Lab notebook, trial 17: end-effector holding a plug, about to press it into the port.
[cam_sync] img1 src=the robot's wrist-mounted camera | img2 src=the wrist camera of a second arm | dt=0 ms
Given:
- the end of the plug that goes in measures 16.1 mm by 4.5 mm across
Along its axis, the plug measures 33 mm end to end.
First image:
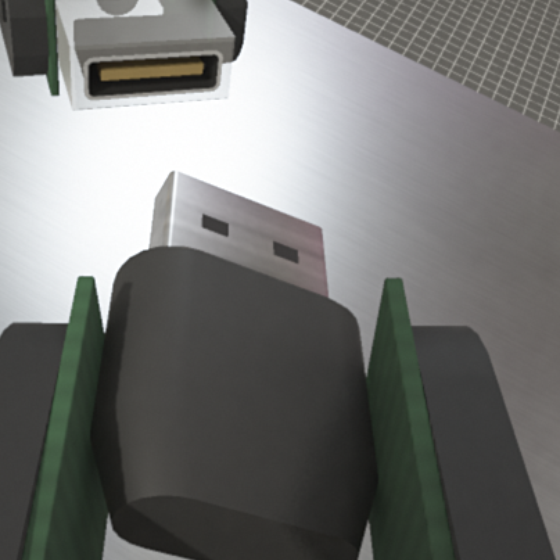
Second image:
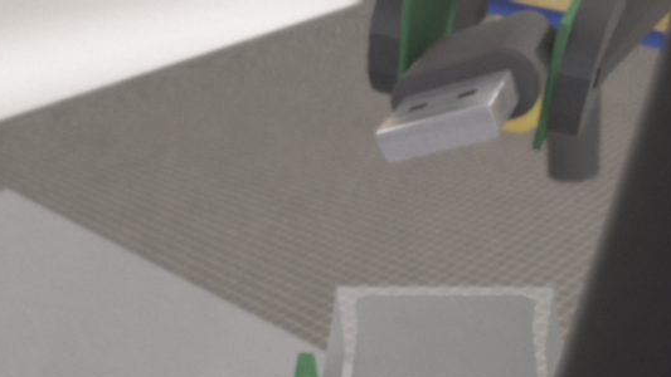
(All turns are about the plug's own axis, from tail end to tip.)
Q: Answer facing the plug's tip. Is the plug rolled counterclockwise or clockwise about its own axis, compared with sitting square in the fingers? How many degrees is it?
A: 27.5° counterclockwise

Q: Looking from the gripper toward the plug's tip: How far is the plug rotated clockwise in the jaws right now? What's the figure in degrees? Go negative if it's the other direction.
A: 27.5
